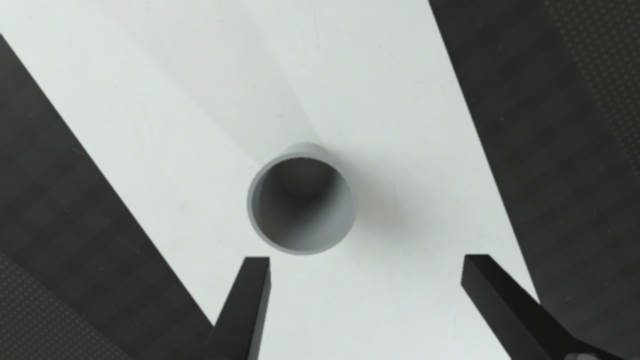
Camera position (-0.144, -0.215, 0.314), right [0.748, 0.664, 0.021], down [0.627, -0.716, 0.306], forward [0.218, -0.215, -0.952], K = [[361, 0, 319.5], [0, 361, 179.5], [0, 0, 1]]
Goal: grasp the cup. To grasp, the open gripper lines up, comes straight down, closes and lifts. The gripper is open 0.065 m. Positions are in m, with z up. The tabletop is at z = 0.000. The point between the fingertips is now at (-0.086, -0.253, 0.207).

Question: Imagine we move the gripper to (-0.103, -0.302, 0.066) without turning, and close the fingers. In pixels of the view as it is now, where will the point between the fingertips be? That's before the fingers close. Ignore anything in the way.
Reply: (276, 197)

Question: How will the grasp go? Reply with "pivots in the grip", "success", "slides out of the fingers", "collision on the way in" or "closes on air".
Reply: success

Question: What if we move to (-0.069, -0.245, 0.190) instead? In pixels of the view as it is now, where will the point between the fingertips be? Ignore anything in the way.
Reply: (406, 259)

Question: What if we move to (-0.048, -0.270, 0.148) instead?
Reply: (379, 272)

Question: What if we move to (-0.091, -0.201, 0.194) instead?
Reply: (454, 141)

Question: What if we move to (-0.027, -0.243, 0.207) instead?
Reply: (501, 345)
